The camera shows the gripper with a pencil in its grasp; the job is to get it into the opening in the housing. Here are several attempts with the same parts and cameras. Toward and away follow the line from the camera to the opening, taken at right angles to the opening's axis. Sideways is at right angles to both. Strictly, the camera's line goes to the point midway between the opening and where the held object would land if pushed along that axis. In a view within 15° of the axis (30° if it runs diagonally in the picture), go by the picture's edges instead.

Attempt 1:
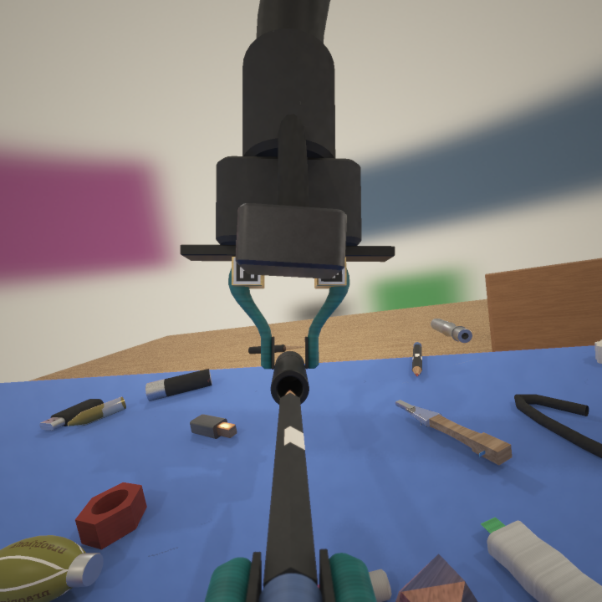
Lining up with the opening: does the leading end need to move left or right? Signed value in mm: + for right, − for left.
0.0
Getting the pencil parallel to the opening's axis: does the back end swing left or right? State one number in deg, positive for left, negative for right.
0
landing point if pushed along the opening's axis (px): (289, 389)
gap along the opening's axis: 2.7 mm

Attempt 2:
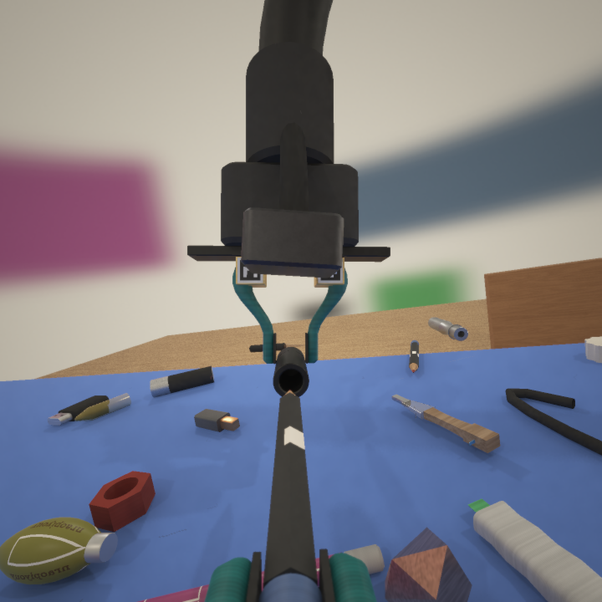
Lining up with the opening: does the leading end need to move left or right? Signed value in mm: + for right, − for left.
0.6
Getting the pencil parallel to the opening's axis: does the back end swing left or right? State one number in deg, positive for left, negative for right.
0
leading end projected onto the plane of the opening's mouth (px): (289, 383)
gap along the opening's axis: 11.7 mm

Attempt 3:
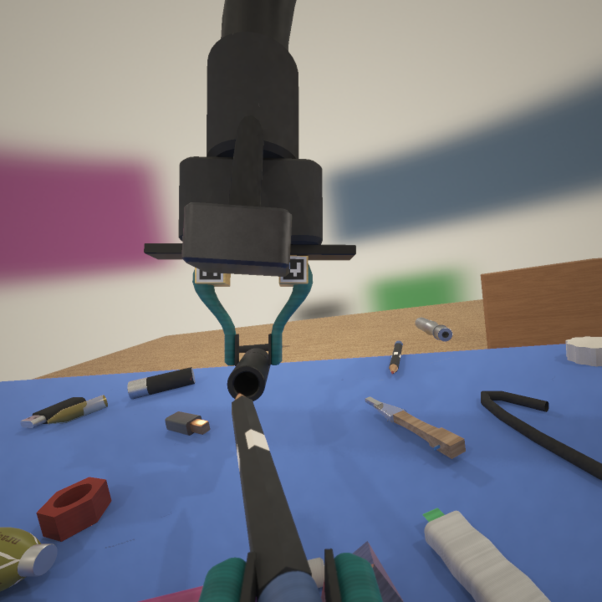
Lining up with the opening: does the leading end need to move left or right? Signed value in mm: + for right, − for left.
1.0
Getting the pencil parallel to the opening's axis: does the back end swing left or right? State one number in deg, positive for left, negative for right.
13
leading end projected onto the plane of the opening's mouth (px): (242, 387)
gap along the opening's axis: 9.6 mm

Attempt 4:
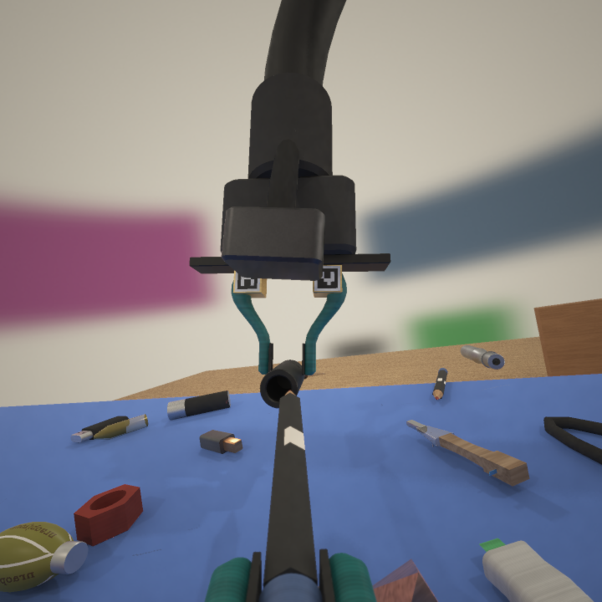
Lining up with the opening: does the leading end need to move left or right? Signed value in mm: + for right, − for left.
-5.8
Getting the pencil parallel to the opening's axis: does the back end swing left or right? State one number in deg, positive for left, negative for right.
7
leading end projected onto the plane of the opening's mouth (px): (290, 389)
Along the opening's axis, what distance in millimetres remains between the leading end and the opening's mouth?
Can't tell exactly when looking along the axis: about 0 to 11 mm. A look from the side would settle it.

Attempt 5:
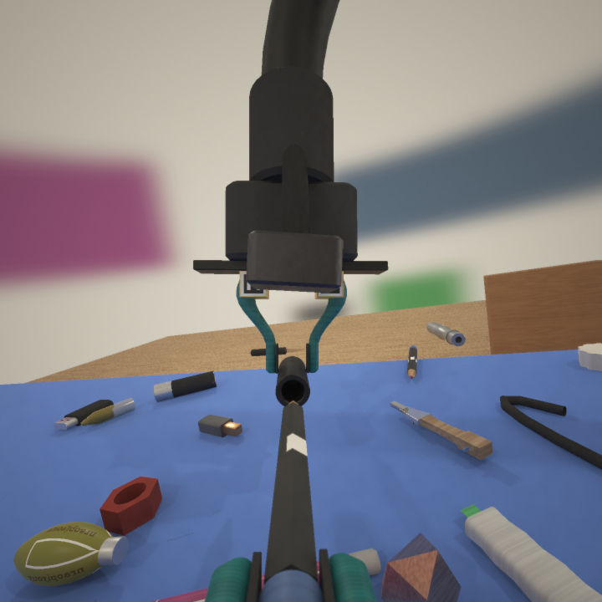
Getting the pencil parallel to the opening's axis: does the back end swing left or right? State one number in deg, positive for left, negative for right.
-1
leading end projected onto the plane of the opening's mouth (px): (292, 388)
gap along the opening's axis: 18.5 mm

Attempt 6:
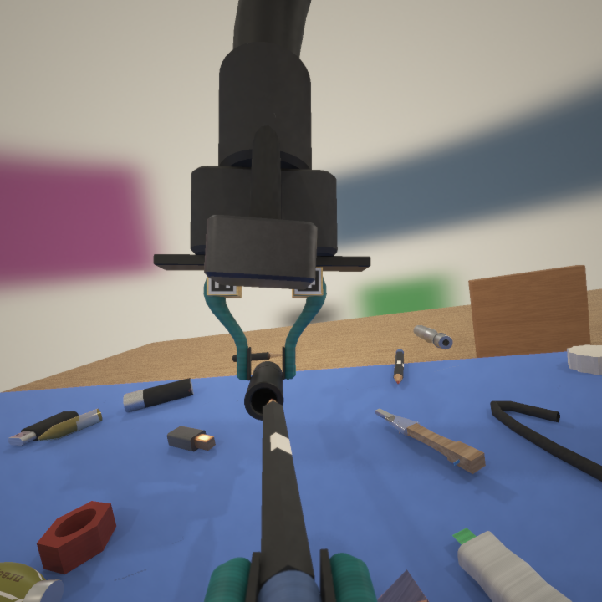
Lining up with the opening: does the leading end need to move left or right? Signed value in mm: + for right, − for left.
-3.6
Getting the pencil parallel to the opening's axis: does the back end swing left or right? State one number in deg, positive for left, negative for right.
3
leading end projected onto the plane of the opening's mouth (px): (271, 398)
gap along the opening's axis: 1.6 mm
